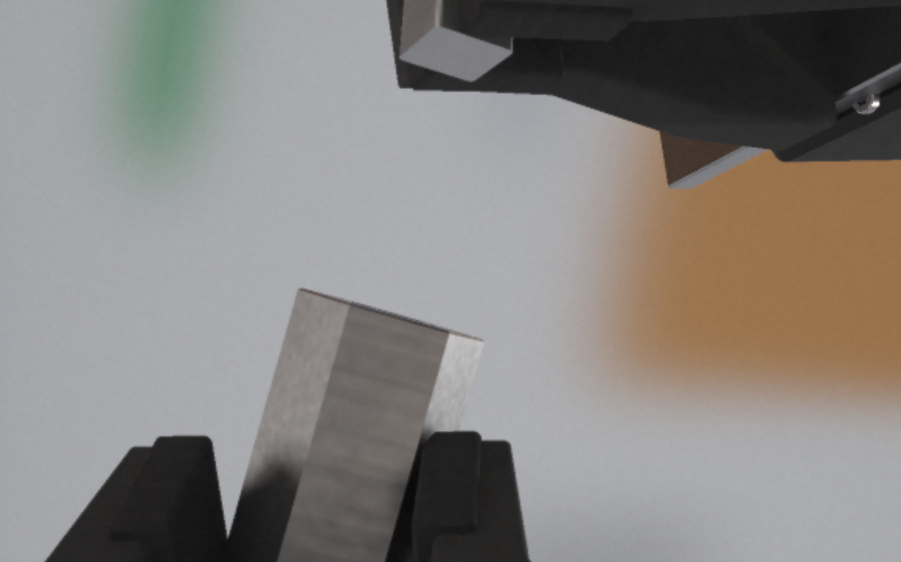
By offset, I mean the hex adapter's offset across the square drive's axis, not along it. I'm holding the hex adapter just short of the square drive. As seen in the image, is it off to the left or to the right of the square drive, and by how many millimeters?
To the left, 4.7 mm
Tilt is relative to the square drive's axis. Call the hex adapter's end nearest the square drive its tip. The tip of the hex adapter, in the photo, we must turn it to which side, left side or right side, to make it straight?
left
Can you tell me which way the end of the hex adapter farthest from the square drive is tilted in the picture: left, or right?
Left
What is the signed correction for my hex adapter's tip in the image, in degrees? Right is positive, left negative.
-12°
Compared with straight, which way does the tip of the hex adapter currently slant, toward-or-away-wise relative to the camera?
Toward the camera
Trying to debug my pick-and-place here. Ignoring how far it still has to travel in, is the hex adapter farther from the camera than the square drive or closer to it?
Farther
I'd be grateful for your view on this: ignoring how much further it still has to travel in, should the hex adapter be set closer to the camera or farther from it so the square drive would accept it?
closer
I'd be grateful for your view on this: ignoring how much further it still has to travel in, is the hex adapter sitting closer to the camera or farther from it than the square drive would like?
farther
